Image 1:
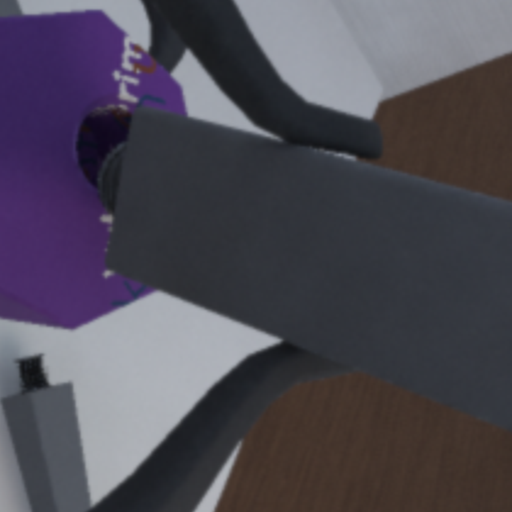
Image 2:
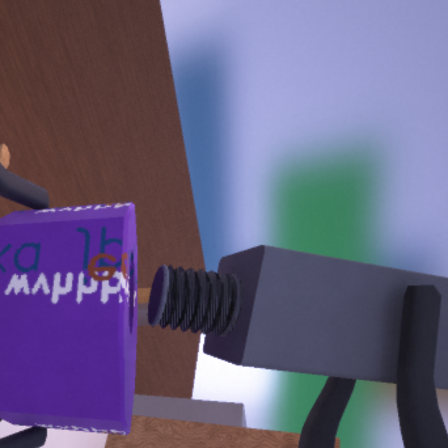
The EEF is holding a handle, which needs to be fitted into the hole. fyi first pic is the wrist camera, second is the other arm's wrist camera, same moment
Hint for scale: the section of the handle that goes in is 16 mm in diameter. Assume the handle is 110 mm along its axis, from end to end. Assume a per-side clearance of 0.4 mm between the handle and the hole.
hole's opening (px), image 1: [120, 149]
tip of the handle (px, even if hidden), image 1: [135, 181]
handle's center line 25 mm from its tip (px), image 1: [214, 207]
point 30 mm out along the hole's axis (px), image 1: [238, 142]
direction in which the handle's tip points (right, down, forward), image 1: [-0.69, -0.24, 0.69]
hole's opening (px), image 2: [131, 293]
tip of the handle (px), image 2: [155, 295]
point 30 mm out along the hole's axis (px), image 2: [275, 291]
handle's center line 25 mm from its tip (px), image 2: [259, 310]
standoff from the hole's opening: 5.3 mm
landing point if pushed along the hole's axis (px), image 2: [133, 295]
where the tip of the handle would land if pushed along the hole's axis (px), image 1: [117, 182]

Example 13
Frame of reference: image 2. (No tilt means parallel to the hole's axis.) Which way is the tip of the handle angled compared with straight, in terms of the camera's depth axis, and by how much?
Toward the camera, 11°

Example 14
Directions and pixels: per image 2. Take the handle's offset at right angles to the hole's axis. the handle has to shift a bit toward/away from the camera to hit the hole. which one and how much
toward, 6.1 mm

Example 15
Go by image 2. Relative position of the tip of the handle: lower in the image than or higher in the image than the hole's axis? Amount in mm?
0.6 mm lower

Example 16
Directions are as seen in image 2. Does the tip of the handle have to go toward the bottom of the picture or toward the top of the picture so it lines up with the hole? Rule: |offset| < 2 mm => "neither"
neither

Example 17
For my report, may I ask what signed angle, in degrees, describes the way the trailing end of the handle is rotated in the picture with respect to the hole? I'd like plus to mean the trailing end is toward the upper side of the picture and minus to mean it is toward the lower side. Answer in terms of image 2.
-9°

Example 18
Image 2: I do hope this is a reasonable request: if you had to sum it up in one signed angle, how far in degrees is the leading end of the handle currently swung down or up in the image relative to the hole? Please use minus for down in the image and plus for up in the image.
+9°
